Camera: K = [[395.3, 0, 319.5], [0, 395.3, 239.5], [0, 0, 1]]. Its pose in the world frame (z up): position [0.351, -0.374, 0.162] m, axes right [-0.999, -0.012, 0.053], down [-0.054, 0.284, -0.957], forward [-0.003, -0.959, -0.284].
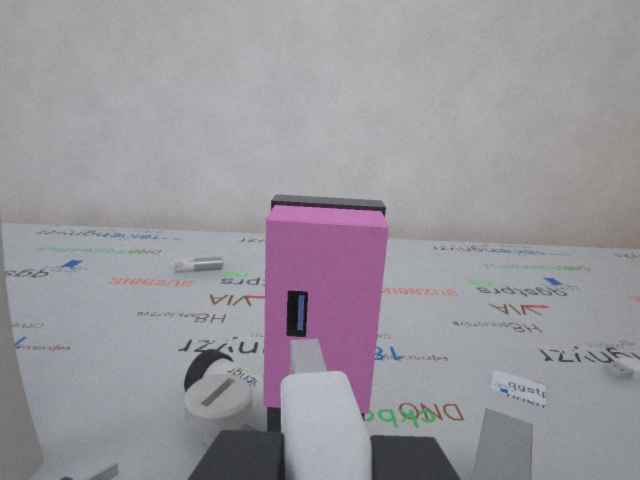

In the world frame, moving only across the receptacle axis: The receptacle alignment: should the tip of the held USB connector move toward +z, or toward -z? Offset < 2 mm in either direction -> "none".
-z

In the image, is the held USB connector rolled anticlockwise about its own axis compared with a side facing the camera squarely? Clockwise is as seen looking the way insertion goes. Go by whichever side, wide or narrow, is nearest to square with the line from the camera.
no

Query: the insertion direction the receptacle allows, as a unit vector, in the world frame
[-0.02, -1.00, 0.00]

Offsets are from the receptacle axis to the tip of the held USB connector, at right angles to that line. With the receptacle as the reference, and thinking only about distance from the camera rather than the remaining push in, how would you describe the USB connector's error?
Closer to the camera than the target

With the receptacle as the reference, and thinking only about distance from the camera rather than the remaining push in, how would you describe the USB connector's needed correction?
Further from the camera

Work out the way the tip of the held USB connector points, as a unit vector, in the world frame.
[0.16, -0.99, -0.04]

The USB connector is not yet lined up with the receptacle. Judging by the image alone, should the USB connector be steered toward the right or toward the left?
Toward the left

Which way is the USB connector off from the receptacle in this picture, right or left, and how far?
Right, 3.2 mm

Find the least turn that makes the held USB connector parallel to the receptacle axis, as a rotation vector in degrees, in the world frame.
[-2, 0, -10]

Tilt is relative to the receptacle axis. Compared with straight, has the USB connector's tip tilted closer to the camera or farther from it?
Farther from the camera.

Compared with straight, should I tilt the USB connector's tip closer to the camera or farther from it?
Closer to the camera.

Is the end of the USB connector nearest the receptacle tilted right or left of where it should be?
left

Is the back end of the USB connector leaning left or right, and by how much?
Right, 9.8°

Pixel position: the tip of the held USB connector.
(304, 371)

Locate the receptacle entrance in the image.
(296, 314)

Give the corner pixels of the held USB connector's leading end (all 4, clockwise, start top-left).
(290, 339), (318, 337), (317, 402), (290, 404)

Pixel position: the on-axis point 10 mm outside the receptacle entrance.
(293, 334)

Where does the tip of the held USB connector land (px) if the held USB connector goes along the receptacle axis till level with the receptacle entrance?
(313, 291)

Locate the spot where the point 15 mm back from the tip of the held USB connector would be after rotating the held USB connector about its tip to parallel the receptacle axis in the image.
(296, 442)
